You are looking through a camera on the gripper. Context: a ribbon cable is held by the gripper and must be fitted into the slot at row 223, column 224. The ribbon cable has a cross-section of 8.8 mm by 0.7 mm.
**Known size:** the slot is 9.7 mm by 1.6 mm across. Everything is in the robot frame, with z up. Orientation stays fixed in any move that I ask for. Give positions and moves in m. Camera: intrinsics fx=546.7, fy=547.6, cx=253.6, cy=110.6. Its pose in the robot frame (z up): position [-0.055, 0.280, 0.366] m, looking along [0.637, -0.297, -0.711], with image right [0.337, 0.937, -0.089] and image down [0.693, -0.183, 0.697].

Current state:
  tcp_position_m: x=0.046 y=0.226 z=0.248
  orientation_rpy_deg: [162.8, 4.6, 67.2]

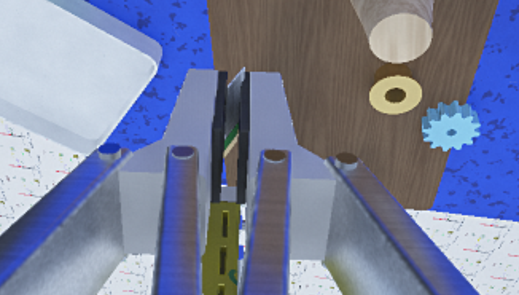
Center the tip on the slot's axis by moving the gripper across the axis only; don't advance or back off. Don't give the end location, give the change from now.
x=0.001 y=0.001 z=0.011
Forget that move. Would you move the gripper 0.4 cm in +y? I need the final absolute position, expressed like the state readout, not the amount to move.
x=0.046 y=0.230 z=0.248
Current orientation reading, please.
[162.8, 4.6, 67.2]
